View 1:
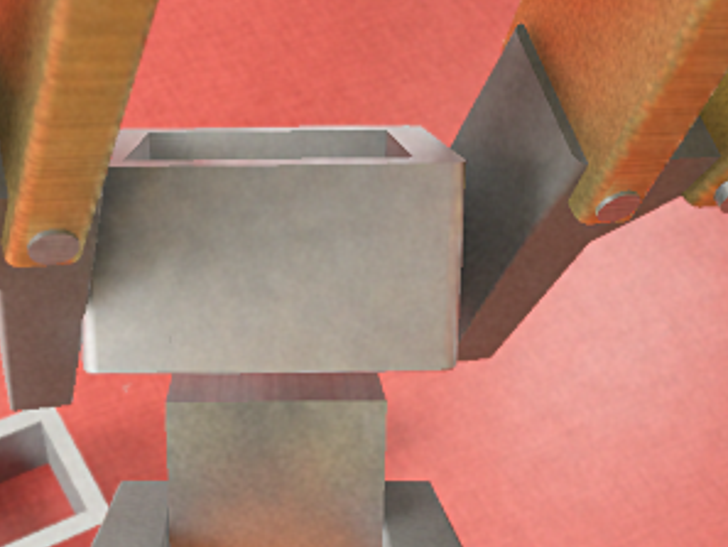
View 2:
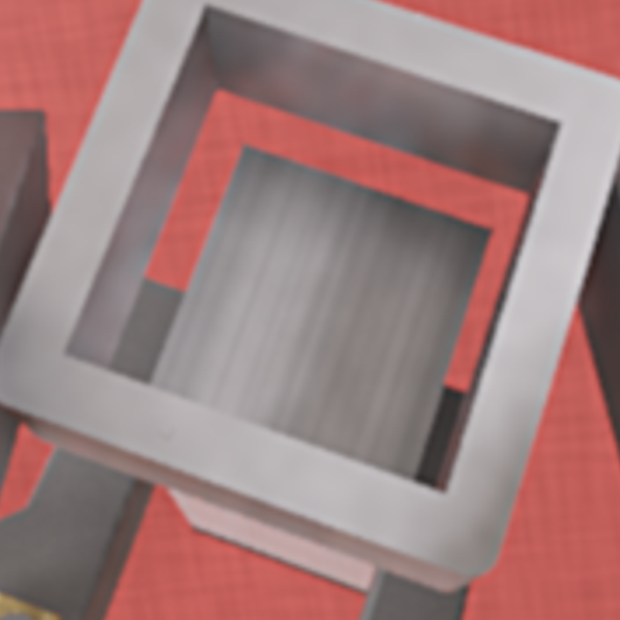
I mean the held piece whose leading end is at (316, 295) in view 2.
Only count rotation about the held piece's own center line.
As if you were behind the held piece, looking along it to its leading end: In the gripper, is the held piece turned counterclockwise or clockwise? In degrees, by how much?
19° clockwise
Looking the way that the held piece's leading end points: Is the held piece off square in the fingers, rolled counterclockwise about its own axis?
No
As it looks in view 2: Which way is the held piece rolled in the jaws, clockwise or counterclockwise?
Clockwise
